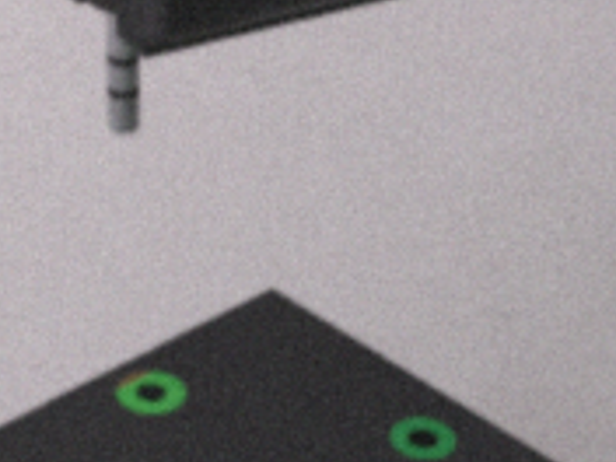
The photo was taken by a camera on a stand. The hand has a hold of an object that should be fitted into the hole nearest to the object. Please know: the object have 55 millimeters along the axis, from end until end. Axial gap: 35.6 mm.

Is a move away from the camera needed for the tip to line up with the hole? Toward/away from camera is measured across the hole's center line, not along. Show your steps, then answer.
Tip at (123, 129), hole at (151, 392)
Gap along the axis ≈ 35.6 mm
Pushed straight in, it lands at (125, 400)
Its miss has a component of 8.3 px towards the camera
Scale that way ≈ 4.85 px/mm
Offset = 8.3 / 4.85 = 1.7 mm
So: Yes

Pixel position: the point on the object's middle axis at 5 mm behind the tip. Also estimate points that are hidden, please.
(123, 85)

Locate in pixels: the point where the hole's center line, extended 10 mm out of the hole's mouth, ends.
(151, 324)
